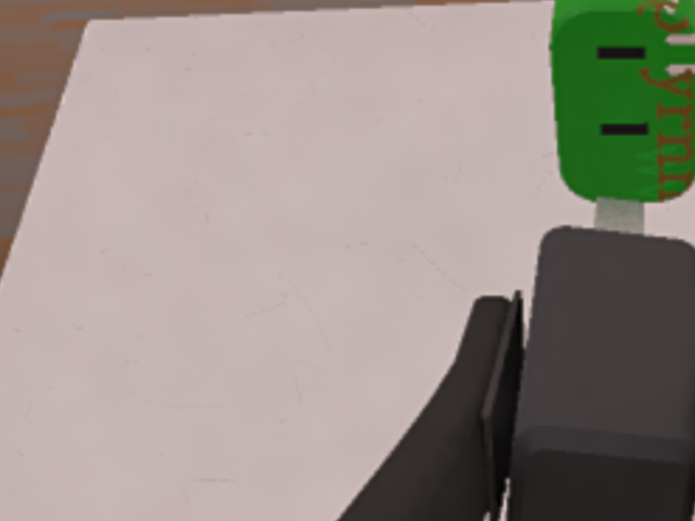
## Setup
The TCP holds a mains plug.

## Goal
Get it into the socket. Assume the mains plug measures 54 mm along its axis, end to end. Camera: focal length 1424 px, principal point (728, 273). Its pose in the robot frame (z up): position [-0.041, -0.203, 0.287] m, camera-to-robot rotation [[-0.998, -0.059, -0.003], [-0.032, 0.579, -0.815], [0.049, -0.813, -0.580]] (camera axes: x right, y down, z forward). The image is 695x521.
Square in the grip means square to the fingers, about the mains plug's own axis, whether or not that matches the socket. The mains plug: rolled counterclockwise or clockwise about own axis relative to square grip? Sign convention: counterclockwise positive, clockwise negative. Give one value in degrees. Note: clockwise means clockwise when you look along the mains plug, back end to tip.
-8.8
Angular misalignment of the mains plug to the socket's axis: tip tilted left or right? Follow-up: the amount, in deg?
Right, 0.6 degrees
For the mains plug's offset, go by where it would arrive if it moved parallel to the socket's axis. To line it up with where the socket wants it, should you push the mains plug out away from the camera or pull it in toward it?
Pull in
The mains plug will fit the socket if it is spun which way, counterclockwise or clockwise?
counterclockwise
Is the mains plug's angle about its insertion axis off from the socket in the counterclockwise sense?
No.
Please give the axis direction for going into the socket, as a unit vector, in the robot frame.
[0.07, -0.99, 0.08]
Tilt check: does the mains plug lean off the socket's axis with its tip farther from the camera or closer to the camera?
Farther
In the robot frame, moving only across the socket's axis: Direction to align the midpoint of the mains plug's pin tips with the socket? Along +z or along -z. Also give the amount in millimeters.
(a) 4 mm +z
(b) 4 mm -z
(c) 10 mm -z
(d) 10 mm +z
d
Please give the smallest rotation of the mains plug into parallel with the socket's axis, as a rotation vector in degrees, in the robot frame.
[-4, 0, 0]
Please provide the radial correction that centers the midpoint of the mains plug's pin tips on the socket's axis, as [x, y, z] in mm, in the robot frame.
[-0.6, 0.8, 9.6]
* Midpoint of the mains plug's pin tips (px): (614, 242)
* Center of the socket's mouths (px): (623, 91)
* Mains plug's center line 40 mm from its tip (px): (601, 453)
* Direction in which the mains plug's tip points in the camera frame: [-0.03, -0.60, 0.80]
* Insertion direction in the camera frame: [-0.03, -0.65, 0.76]
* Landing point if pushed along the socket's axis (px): (618, 147)
